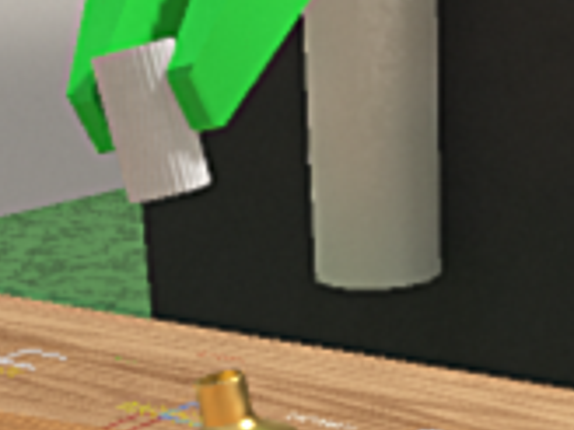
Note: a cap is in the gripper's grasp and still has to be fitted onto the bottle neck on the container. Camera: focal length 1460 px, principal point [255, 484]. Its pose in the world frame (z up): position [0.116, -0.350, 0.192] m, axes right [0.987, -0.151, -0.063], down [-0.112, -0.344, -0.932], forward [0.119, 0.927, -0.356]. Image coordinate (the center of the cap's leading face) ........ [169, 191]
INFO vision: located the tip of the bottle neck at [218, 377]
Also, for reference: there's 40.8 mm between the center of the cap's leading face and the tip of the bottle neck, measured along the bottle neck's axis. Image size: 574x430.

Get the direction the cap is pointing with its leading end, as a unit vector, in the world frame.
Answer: [0.17, -0.09, -0.98]

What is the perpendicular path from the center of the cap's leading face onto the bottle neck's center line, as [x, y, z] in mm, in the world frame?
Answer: [1.3, -3.6, 0.5]

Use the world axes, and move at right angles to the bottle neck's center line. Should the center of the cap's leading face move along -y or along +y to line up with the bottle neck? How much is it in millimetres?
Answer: Hard to tell from this view: somewhere between 13 mm -y and 1 mm +y. I'd look again from closer, or from another side.

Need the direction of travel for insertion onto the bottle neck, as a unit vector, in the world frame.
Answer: [0.13, -0.08, -0.99]

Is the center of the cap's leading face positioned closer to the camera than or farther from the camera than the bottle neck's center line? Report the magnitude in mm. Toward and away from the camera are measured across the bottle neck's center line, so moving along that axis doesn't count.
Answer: Can't tell exactly from this view: probably between 5 mm closer and 10 mm farther. I'd look again from closer, or from another side.

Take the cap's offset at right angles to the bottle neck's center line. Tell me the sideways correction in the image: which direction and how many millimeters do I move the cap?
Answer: Right, 2 mm

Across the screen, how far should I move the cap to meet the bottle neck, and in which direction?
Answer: 2 mm to the right

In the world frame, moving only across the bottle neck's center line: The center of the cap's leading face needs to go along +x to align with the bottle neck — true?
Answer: yes

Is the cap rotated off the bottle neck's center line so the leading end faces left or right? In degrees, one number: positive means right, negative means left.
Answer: 2

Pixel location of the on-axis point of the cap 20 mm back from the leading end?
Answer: [144, 97]

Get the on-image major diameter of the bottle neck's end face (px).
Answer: 54

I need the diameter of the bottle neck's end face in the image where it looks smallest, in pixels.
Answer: 12

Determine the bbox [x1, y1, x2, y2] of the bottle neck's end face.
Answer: [192, 369, 244, 385]

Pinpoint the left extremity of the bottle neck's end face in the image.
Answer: [192, 383]

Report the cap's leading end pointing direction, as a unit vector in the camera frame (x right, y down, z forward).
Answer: [0.24, 0.93, 0.28]

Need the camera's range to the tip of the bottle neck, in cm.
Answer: 31.9 cm

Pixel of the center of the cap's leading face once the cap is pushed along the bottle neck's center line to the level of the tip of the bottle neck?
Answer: [210, 375]

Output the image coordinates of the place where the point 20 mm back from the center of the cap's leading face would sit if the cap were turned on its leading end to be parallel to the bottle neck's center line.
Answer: [148, 96]
